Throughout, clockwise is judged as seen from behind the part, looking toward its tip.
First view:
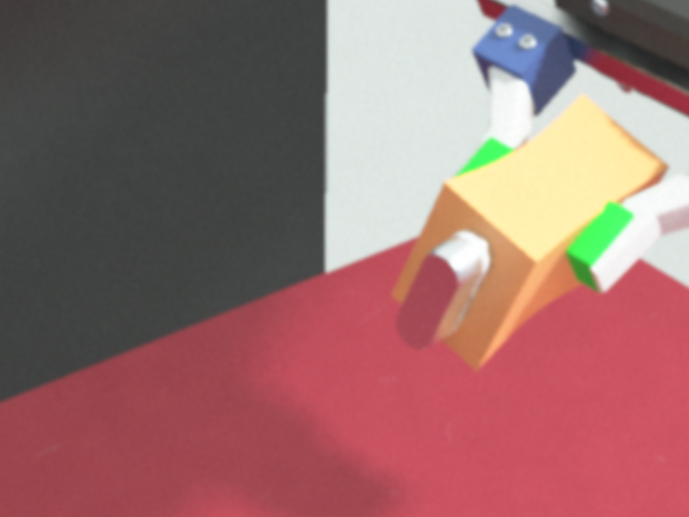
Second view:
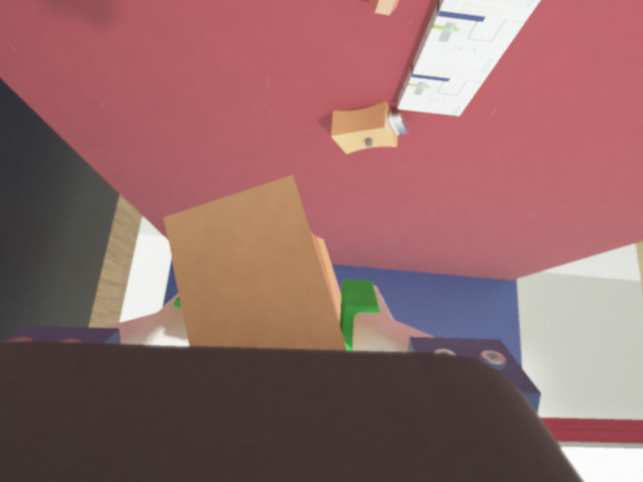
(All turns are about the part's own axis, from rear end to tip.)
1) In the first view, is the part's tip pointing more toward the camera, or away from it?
toward

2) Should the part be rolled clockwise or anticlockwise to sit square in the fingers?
clockwise

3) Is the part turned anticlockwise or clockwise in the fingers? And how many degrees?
anticlockwise, 19°
